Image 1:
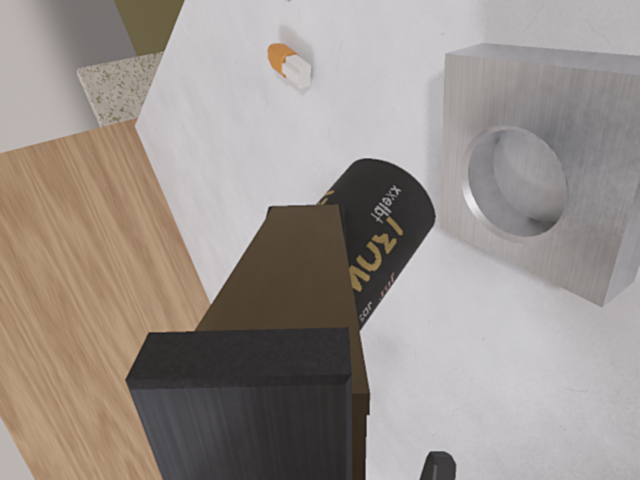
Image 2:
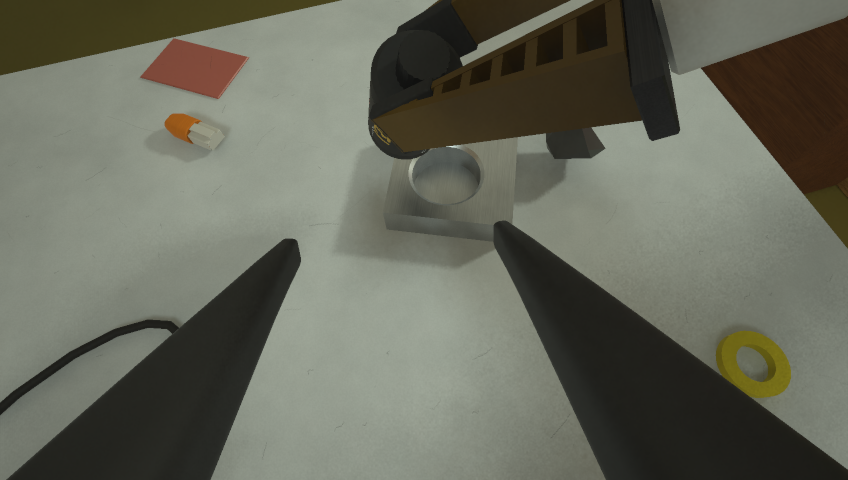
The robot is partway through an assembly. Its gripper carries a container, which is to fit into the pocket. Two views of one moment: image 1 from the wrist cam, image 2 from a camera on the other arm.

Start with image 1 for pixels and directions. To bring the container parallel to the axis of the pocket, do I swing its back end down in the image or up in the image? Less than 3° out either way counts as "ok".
up
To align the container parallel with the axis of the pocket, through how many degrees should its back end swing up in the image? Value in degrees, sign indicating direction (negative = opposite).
+23.6
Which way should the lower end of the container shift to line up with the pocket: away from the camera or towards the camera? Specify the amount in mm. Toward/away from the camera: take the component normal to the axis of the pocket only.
towards, 15 mm
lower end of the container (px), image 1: x=392, y=194
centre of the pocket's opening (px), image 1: x=508, y=186
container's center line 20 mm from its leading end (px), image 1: x=357, y=239
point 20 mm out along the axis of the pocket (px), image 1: x=466, y=209
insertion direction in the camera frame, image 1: [0.81, -0.38, 0.44]
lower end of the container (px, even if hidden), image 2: x=403, y=125
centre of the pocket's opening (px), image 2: x=446, y=172
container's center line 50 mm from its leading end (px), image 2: x=418, y=76
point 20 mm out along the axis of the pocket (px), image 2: x=447, y=148
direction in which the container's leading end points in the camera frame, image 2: [-0.15, 0.08, 0.99]
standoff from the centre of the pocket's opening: 31 mm
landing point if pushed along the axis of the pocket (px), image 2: x=408, y=165
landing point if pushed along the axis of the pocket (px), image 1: x=459, y=164
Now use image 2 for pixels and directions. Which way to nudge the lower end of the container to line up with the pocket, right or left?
right
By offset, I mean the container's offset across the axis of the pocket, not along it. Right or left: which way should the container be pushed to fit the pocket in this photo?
It should be pushed to the right.
